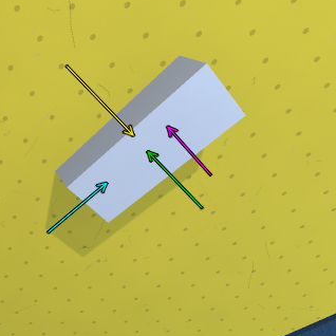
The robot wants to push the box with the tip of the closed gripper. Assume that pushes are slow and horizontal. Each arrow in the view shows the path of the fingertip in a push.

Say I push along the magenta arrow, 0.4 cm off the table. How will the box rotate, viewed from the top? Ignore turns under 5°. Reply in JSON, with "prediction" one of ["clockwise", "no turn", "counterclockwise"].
{"prediction": "counterclockwise"}
